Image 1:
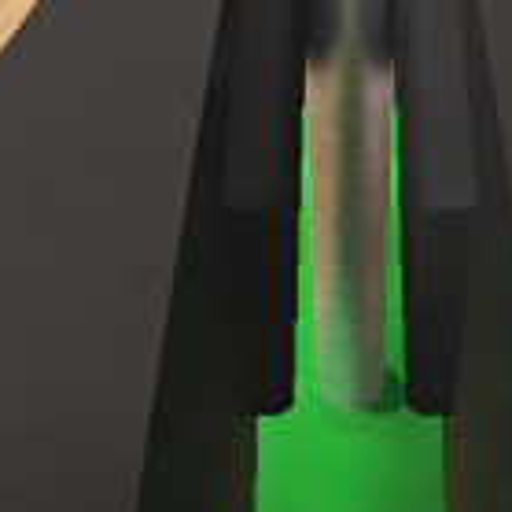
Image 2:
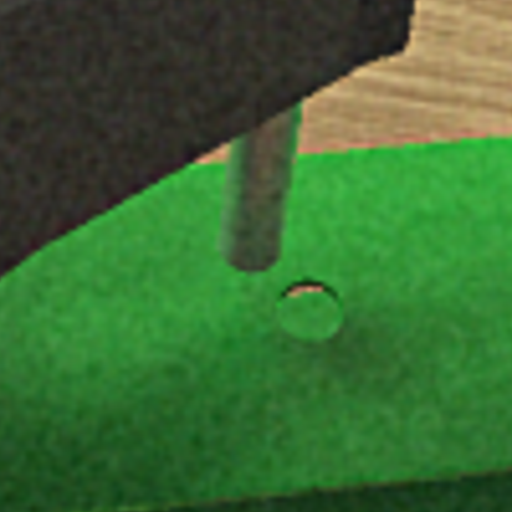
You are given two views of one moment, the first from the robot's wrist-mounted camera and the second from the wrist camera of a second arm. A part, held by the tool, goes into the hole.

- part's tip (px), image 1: (349, 383)
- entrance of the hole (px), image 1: (379, 387)
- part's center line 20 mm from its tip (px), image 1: (349, 233)
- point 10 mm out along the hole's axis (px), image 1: (391, 329)
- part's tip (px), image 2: (250, 244)
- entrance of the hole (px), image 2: (310, 310)
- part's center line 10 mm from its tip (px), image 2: (259, 176)
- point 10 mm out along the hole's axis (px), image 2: (319, 255)
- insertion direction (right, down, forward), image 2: [-0.05, 0.62, 0.78]
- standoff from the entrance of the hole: 8.8 mm
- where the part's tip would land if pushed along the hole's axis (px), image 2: (244, 293)
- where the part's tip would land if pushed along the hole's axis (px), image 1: (341, 431)
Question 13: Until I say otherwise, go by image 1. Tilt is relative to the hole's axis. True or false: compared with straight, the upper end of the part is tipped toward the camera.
False
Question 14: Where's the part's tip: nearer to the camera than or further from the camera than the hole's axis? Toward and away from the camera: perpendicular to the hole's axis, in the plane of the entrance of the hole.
nearer
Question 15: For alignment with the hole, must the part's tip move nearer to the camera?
no
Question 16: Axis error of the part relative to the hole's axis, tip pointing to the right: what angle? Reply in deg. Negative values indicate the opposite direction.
5
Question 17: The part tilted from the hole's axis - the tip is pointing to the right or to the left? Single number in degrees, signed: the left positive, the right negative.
-5
